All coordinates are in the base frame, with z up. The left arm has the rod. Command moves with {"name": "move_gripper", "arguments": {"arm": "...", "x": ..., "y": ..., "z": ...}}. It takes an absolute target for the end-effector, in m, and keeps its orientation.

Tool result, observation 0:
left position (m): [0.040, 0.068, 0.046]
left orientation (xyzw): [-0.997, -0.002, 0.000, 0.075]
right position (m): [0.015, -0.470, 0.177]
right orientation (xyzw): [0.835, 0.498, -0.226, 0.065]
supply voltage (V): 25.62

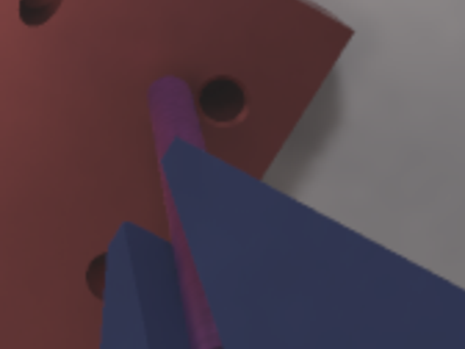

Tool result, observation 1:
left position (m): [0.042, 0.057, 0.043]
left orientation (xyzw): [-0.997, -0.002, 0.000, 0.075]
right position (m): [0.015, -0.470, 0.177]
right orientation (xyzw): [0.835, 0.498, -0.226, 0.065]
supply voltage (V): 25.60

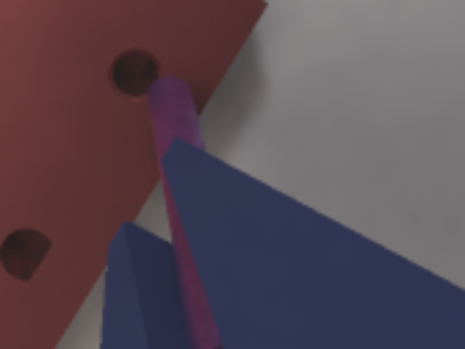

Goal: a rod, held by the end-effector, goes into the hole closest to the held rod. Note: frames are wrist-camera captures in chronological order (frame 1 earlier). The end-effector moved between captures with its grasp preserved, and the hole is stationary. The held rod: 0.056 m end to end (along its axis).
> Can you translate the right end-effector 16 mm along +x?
{"name": "move_gripper", "arguments": {"arm": "right", "x": 0.031, "y": -0.470, "z": 0.177}}
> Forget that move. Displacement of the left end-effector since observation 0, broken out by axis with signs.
[0.002, -0.011, -0.003]
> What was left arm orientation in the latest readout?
[-0.997, -0.002, 0.000, 0.075]
